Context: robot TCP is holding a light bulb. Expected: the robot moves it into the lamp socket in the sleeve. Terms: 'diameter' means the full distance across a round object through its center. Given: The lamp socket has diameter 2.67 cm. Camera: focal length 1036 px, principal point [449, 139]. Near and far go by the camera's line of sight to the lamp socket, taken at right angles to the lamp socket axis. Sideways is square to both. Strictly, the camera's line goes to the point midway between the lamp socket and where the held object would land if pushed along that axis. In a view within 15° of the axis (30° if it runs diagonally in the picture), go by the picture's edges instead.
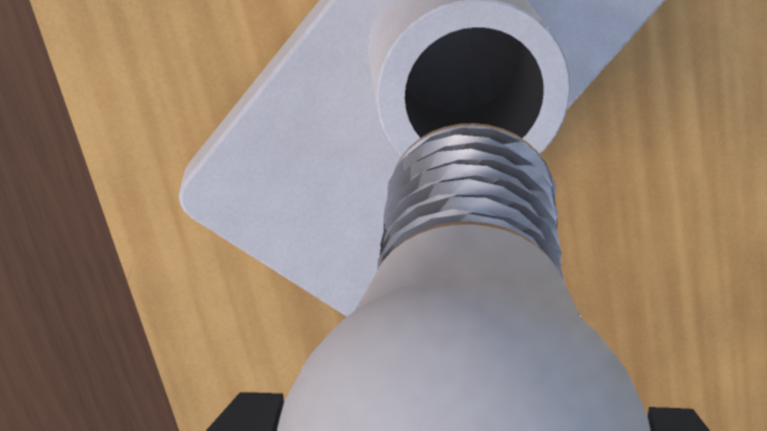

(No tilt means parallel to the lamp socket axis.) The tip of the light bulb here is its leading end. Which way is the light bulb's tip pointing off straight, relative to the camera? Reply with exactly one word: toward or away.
toward
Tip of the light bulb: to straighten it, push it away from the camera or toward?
Away
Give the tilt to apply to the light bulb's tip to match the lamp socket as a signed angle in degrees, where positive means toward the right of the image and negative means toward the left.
-12°
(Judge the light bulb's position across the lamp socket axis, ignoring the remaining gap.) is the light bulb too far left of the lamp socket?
yes
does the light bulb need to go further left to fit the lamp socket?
no
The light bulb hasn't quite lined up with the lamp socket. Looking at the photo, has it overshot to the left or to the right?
It has overshot to the left.
